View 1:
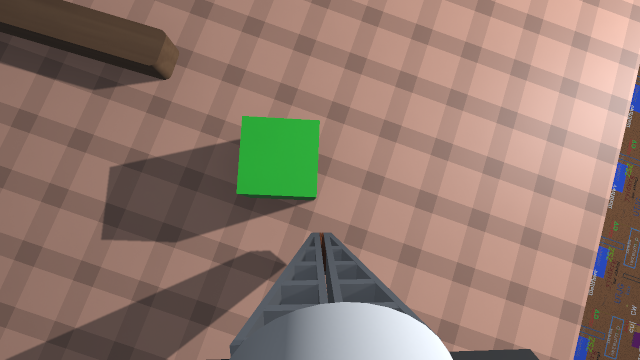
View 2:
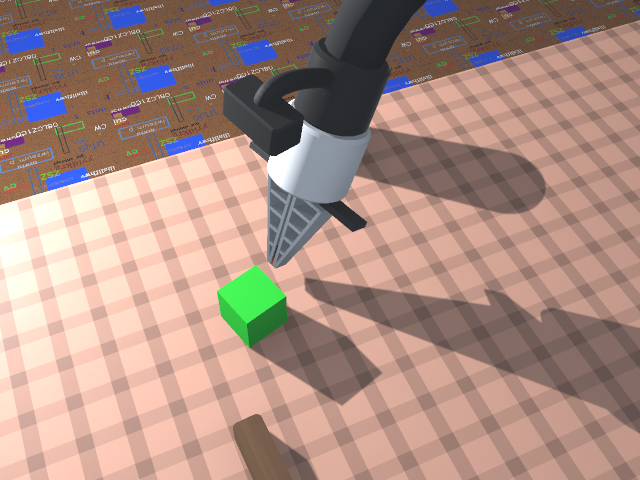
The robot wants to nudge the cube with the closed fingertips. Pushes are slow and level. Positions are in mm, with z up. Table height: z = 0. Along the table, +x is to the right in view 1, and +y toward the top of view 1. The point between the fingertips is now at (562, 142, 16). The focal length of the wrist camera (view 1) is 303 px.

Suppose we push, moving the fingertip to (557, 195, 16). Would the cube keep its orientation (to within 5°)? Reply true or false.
false

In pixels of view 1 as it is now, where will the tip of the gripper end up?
(312, 149)

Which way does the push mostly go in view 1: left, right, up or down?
up
